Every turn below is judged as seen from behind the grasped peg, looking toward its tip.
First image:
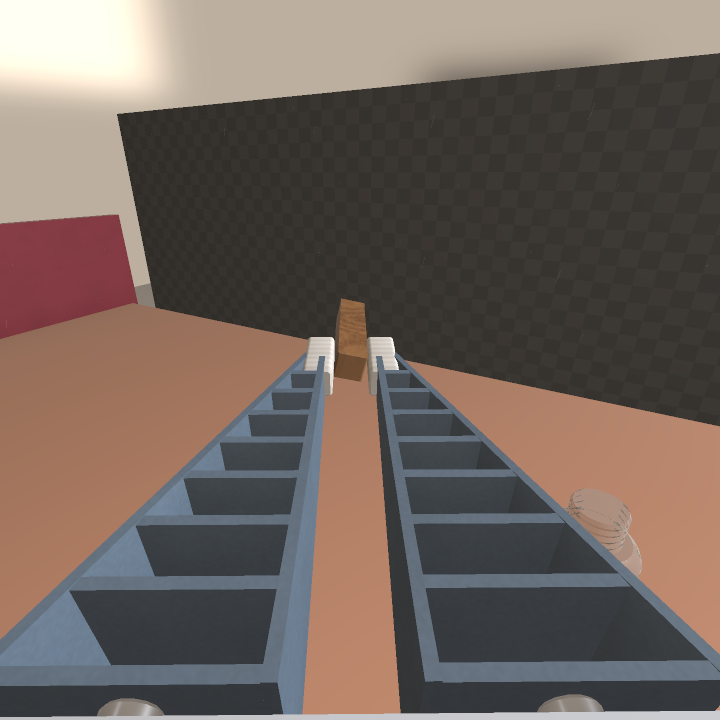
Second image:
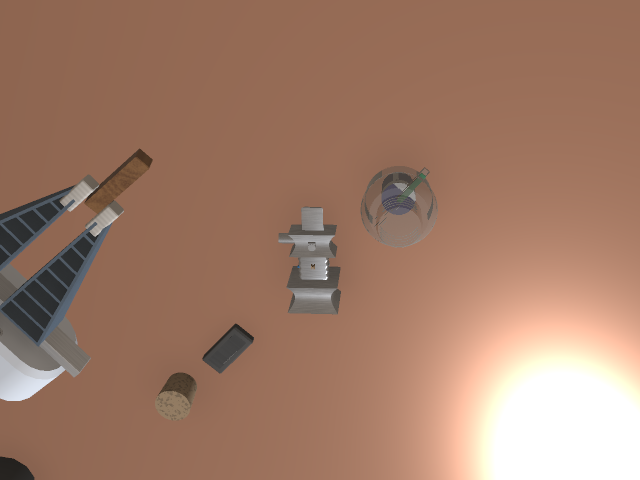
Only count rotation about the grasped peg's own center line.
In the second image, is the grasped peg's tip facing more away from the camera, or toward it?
toward

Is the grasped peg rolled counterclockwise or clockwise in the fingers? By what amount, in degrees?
clockwise, 12.6°
